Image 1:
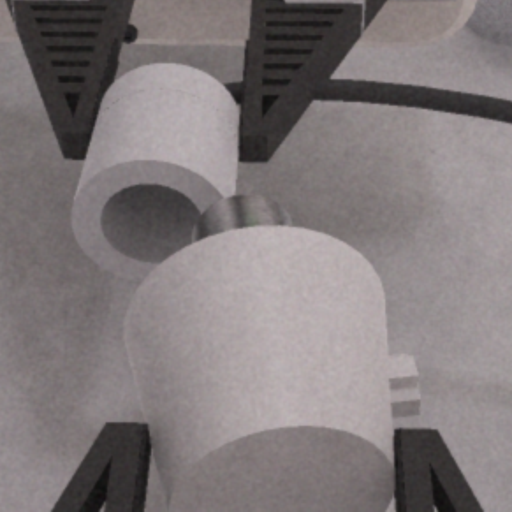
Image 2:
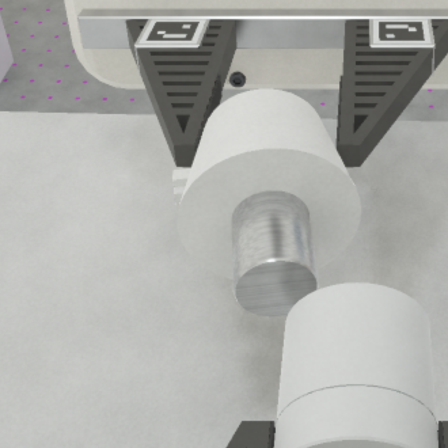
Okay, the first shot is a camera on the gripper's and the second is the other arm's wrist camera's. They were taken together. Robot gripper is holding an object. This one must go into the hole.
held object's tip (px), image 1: (242, 230)
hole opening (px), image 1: (151, 224)
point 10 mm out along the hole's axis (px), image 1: (143, 269)
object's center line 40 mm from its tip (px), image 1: (278, 469)
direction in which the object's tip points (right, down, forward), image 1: [-0.13, -0.51, 0.85]
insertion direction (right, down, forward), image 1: [0.02, -0.48, 0.88]
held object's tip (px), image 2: (276, 289)
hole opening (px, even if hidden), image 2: (357, 329)
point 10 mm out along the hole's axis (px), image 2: (358, 284)
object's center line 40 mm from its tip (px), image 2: (264, 149)
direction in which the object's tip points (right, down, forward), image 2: [0.15, 0.56, -0.81]
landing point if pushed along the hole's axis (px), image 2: (273, 315)
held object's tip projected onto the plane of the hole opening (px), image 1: (243, 206)
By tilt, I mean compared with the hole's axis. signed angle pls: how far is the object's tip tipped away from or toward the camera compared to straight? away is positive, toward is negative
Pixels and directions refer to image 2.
-3°
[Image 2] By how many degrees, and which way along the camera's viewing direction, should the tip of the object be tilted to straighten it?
3° away from the camera
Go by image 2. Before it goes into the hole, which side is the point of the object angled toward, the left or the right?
It's angled toward the right.
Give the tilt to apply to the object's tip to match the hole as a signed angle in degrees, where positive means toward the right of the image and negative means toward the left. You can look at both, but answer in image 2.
-9°
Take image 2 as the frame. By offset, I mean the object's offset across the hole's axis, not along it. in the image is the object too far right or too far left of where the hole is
too far left
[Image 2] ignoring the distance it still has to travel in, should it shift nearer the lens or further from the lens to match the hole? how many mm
further from the lens, 2.9 mm
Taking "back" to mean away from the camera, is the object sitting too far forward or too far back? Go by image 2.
too far forward
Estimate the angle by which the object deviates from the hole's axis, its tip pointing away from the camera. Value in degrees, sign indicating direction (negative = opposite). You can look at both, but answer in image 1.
-1
